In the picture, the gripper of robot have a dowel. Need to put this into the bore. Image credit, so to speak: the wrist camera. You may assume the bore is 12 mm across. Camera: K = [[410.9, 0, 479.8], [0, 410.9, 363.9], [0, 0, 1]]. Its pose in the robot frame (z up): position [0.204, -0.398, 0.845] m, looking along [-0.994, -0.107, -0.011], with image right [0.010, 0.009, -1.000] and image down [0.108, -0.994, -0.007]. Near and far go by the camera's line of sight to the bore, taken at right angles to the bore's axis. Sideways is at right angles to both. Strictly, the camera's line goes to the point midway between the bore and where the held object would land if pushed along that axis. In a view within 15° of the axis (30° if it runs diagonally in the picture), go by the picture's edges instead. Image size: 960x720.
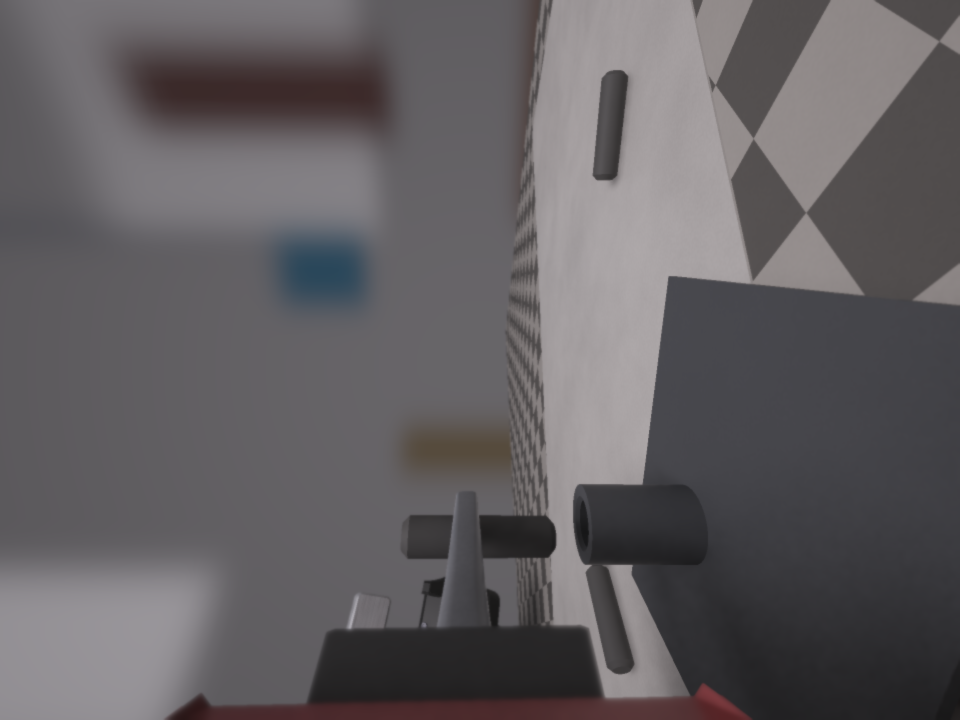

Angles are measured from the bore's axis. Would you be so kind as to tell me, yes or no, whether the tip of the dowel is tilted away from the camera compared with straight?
Yes
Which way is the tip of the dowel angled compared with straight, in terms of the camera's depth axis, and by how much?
Away from the camera, 5°
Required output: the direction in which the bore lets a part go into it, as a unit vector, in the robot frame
[0.00, 0.00, -1.00]
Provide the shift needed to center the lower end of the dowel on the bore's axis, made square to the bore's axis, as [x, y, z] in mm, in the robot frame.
[-3.8, 1.6, 0.0]
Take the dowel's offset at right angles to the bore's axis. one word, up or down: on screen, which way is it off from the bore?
down
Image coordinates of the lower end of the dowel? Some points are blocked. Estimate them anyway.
[553, 536]
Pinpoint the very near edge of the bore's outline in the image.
[587, 522]
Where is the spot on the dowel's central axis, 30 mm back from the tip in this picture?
[438, 536]
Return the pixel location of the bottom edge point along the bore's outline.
[583, 547]
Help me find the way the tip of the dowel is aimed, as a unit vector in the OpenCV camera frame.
[0.99, 0.04, 0.10]
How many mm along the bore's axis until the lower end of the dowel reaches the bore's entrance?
8 mm
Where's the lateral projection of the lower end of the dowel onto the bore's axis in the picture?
[550, 523]
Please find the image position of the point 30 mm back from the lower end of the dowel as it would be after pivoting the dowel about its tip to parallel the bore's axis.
[438, 535]
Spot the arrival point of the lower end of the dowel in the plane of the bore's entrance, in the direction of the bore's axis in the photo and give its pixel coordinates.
[585, 536]
